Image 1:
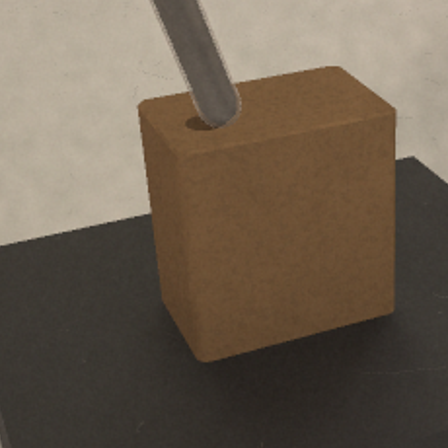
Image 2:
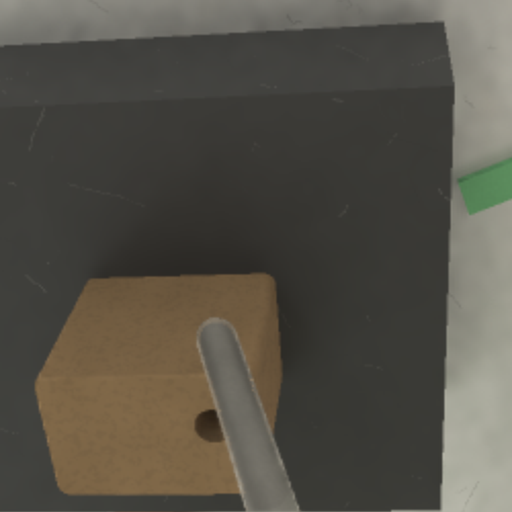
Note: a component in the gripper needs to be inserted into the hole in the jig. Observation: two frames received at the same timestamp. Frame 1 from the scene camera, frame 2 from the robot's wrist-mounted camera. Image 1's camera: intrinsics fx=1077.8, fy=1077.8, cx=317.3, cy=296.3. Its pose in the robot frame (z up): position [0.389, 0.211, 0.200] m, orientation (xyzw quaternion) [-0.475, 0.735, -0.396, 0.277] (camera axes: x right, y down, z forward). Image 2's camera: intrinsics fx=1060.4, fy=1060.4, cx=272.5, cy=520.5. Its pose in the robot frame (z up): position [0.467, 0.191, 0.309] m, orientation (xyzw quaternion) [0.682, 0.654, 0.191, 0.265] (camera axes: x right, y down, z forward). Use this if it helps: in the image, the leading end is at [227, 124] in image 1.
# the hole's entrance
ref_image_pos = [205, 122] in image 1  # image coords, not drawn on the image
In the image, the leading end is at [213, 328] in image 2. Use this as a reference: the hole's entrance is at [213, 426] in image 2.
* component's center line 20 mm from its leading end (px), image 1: [184, 23]
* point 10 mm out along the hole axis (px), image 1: [201, 77]
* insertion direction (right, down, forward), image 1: [0.03, 0.85, 0.53]
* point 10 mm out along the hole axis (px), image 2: [207, 451]
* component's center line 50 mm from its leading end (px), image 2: [263, 482]
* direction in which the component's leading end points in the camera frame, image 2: [-0.20, -0.63, 0.75]
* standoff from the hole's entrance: 12.0 mm
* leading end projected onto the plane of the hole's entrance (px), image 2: [221, 301]
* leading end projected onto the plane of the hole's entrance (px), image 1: [232, 184]
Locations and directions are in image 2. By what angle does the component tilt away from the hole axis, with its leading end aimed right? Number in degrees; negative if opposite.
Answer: -17
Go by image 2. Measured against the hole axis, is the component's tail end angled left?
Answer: no
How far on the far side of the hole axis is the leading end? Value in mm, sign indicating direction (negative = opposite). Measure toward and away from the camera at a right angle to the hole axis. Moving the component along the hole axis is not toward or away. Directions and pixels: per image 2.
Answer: -30.4
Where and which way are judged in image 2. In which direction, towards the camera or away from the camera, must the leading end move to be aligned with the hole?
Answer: away
